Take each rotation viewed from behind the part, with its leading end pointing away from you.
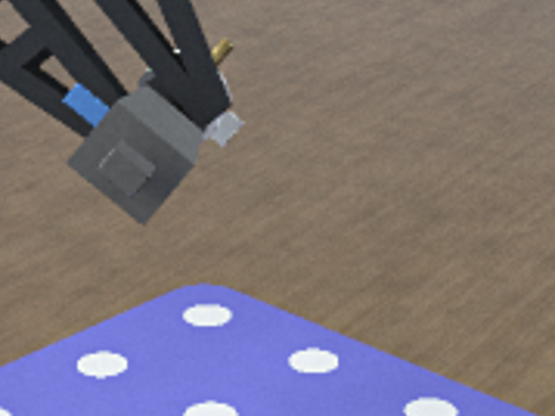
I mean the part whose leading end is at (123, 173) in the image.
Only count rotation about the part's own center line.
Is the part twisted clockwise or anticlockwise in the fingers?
Clockwise
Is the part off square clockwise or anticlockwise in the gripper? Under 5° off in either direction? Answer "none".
Clockwise
